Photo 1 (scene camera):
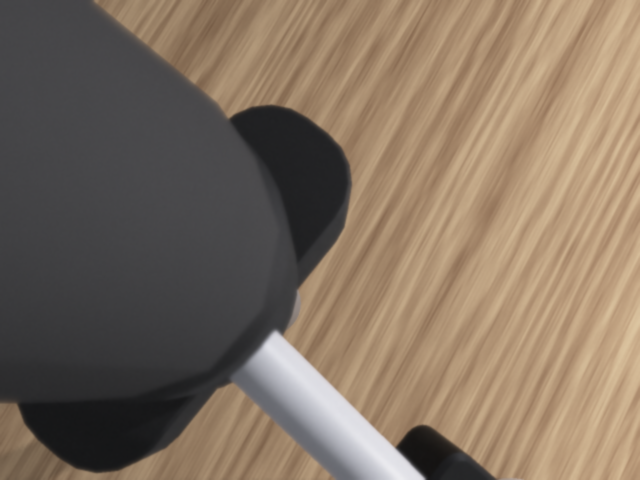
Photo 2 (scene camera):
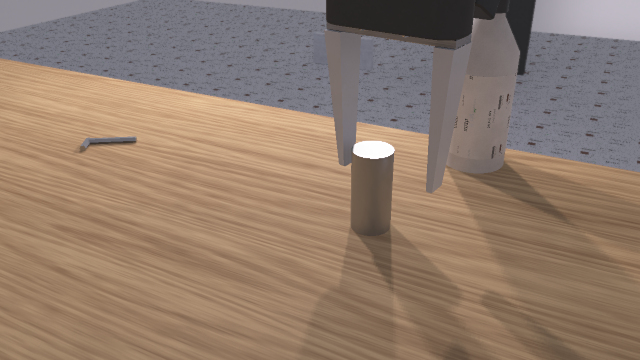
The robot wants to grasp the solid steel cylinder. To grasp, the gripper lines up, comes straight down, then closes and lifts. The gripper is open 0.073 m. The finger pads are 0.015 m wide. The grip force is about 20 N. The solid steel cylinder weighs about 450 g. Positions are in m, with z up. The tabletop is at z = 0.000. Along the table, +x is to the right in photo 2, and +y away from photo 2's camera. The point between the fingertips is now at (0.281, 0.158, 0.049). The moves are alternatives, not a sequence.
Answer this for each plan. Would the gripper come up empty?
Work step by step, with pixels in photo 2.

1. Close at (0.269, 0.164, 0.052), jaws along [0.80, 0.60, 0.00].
Open fingertips: (335, 181) and (406, 155)
Their height above the table: 0.052 m
Way in: clear.
The fingers overlap it by 0.016 m from their tips.
Width at the pads: 0.032 m
Once gripped, the pads press on it head-on.
Weight: about 450 g
Center of mass: (371, 188), 0.000 m horizontally from the middle of where it's gripped
The pads can hold that.
Answer: No

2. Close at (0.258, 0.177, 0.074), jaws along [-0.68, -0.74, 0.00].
Open fingertips: (326, 151) and (385, 123)
Their height above the table: 0.074 m
Way in: clear.
Between the pads: nothing. They close 0.005 m short of it.
Answer: Yes
